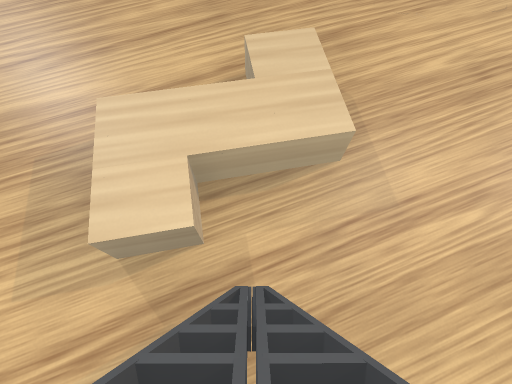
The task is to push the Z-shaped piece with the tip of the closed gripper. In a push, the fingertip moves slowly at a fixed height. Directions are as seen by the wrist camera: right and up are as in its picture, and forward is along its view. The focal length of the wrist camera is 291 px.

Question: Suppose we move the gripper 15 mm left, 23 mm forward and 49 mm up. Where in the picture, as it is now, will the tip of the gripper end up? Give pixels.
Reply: (210, 139)

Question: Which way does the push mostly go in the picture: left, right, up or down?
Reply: up

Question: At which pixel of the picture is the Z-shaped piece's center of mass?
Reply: (225, 131)

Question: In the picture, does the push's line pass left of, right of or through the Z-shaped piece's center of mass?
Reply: Left of it

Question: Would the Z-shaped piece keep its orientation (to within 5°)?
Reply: No

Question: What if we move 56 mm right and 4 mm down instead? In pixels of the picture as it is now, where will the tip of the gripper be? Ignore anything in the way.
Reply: (449, 312)
